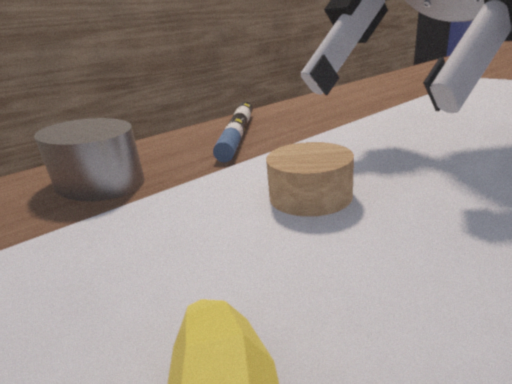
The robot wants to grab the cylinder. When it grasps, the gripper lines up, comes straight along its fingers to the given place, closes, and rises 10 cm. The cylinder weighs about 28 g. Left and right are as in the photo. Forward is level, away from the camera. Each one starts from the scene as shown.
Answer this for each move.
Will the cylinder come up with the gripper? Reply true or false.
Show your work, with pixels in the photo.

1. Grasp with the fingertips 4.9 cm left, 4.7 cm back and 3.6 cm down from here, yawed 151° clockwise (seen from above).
Open fingertips: (230, 177) and (372, 194)
Their height above the table: 1.7 cm
Way in: clear.
The fingers overlap it by 0.8 cm from their tips.
They meet a corner or a slope.
That's too steep for friction to hold.
Answer: false

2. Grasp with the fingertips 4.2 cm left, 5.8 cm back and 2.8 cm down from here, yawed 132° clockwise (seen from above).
Open fingertips: (230, 182) and (394, 176)
Their height above the table: 2.4 cm
Way in: clear.
Between the pads: nothing. They close 0.4 cm short of it.
Answer: false

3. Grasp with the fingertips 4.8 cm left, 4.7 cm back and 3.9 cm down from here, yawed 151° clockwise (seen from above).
Open fingertips: (232, 183) and (373, 200)
Their height above the table: 1.3 cm
Way in: clear.
The fingers overlap it by 1.1 cm from their tips.
They meet a corner or a slope.
That's too steep for friction to hold.
Answer: false
